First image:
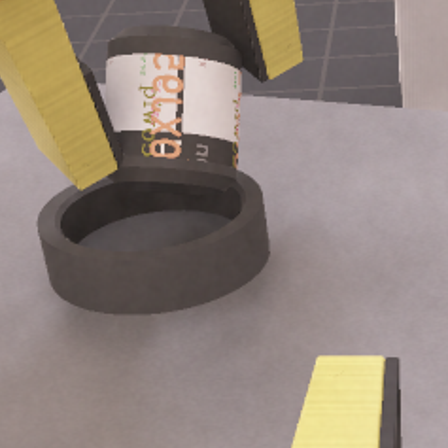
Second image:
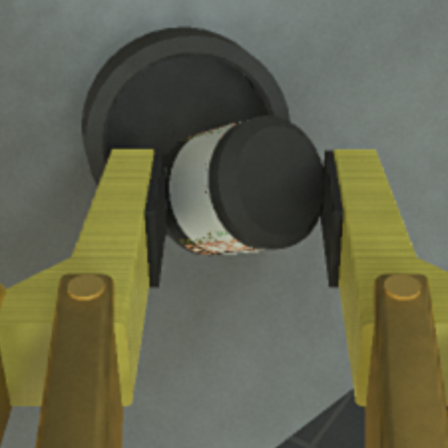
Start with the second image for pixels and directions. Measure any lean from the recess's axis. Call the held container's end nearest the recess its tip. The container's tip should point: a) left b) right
b
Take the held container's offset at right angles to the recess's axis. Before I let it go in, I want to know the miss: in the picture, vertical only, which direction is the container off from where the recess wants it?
Down
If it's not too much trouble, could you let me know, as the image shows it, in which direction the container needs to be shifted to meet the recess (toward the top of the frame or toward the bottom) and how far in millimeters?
Toward the top of the frame, 8.6 mm
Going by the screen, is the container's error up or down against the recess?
The error is down on the screen.
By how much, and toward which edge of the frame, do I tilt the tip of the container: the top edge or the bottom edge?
22° toward the top edge
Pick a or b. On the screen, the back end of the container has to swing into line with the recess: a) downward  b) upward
a
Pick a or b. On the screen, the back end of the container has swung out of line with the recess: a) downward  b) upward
b
